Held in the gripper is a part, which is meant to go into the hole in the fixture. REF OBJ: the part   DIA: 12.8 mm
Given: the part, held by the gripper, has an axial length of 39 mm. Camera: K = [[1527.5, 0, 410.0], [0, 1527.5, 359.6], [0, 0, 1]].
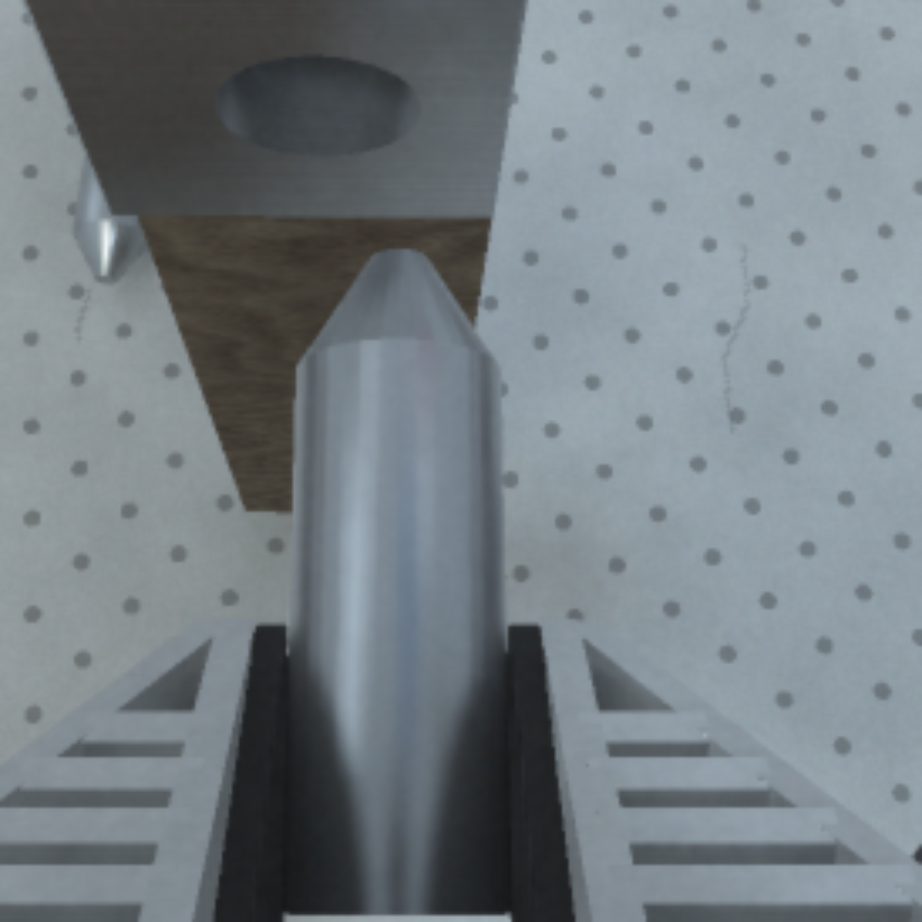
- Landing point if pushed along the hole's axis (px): (399, 123)
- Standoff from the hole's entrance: 9.9 mm
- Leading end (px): (398, 260)
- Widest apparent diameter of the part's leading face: 57 px
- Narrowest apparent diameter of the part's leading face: 22 px
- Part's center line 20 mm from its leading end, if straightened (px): (398, 568)
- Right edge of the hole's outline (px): (420, 111)
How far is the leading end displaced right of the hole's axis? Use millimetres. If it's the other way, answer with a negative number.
+5.3
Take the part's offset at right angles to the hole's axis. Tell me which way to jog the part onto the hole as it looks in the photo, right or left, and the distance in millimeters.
Left, 5.3 millimeters
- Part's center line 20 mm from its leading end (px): (398, 568)
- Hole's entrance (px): (318, 109)
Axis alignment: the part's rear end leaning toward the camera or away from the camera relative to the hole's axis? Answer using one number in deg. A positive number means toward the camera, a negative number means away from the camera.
0
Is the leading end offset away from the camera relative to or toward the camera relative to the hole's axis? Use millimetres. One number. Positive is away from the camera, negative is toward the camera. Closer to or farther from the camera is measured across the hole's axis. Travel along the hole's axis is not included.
+1.7
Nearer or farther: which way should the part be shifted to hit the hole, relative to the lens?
Nearer
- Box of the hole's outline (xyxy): [215, 56, 420, 155]
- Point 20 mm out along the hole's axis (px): (311, 401)
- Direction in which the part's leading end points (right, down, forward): [0.00, -0.94, 0.33]
